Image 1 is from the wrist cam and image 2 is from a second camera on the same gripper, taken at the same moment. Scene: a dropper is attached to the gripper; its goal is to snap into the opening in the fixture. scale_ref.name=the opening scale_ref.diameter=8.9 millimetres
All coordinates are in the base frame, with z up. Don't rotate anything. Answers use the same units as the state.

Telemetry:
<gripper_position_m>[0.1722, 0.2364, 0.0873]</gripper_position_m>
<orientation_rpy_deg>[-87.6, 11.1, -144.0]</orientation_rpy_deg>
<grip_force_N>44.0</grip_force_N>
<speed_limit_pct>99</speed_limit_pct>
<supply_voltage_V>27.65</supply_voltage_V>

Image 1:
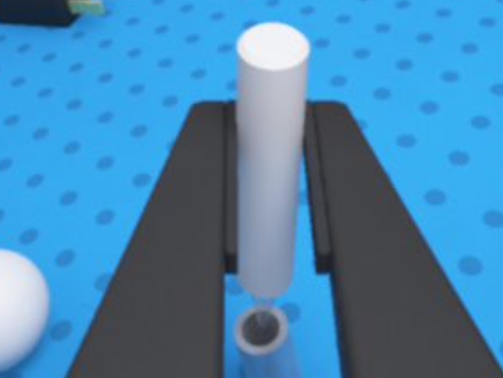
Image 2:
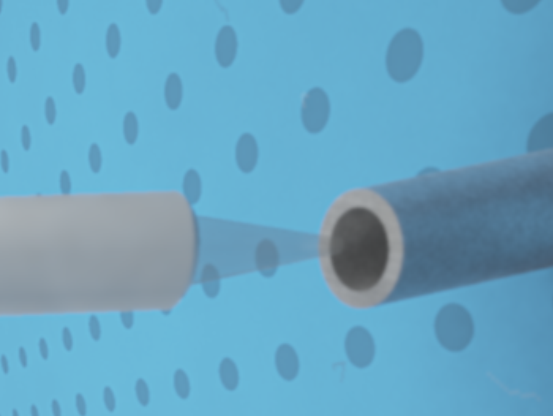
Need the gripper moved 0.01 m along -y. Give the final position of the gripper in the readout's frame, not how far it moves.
[0.1722, 0.2264, 0.0873]
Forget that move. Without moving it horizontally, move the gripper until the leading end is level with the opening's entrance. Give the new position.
[0.1722, 0.2364, 0.0854]
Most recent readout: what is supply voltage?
27.65 V
